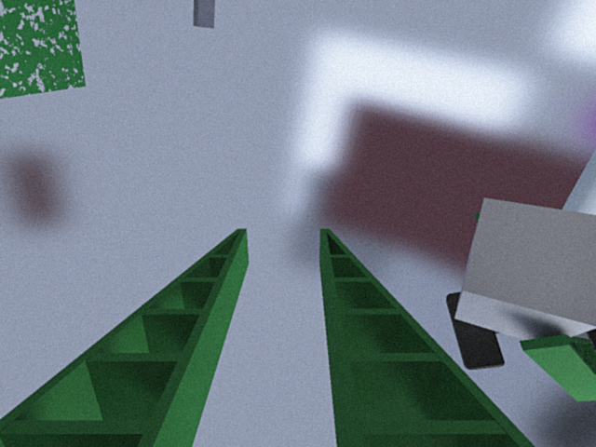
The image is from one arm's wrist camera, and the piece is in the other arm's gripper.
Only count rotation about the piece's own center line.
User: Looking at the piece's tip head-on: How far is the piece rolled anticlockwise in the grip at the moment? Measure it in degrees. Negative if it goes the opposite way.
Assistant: -27.3

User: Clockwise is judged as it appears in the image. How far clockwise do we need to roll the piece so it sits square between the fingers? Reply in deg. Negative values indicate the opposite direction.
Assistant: -27.3

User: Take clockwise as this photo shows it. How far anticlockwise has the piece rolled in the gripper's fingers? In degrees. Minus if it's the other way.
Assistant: -27.3

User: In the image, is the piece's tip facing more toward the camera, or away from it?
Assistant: toward
